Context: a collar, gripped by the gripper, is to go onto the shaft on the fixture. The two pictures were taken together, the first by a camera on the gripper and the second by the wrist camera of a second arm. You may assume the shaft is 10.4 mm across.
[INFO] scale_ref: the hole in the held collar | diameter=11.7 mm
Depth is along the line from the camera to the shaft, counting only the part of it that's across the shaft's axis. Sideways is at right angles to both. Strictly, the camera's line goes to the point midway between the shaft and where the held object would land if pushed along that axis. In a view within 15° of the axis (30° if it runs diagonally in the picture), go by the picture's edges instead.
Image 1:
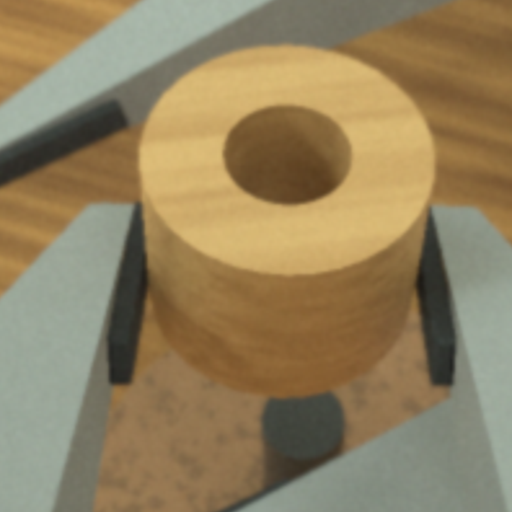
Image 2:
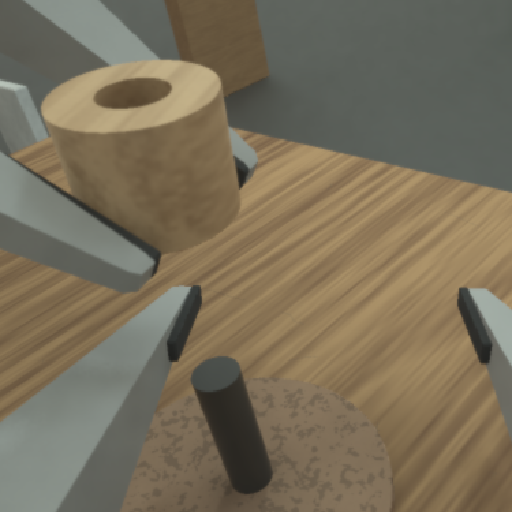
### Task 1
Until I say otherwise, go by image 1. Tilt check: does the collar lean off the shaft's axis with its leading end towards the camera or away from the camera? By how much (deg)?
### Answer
6.0° towards
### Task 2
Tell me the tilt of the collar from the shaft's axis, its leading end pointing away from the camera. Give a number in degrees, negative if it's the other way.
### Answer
-6.0
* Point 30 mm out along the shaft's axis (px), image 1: (307, 306)
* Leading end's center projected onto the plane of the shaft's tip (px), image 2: (217, 363)
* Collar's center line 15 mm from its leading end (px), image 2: (143, 130)
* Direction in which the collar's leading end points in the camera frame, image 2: [0.04, 0.74, 0.67]
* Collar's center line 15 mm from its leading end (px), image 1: (285, 194)
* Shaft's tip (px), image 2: (215, 373)
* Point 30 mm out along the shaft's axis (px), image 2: (172, 252)
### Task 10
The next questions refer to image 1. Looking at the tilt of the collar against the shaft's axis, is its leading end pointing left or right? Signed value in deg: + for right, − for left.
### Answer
-1.3
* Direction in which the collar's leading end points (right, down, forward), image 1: [-0.04, 0.57, 0.82]
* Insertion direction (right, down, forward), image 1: [-0.01, 0.49, 0.87]
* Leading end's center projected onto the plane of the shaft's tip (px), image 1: (280, 427)
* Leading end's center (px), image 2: (164, 210)
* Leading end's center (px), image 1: (281, 285)
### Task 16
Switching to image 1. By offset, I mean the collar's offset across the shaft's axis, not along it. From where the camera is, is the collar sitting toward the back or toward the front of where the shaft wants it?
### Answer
front
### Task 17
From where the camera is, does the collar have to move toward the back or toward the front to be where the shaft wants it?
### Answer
back
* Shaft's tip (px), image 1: (303, 419)
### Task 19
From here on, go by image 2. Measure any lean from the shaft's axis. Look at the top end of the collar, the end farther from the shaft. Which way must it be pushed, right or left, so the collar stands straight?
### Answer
Left
